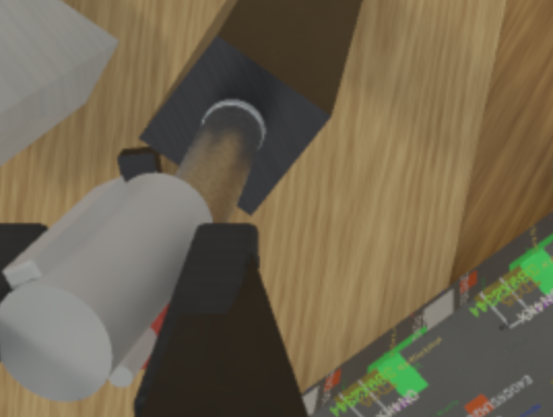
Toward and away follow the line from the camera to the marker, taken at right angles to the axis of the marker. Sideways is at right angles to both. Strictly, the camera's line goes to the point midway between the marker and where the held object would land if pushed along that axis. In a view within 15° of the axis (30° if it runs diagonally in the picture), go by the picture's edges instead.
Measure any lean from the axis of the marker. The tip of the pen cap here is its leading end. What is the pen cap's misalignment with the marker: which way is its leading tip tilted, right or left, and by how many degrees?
Right, 10 degrees

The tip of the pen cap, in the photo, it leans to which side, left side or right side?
right

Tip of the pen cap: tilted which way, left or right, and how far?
10° to the right

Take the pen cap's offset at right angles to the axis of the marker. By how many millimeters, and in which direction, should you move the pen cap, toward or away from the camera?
27.2 mm away from the camera

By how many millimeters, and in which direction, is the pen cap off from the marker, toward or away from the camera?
27.2 mm toward the camera
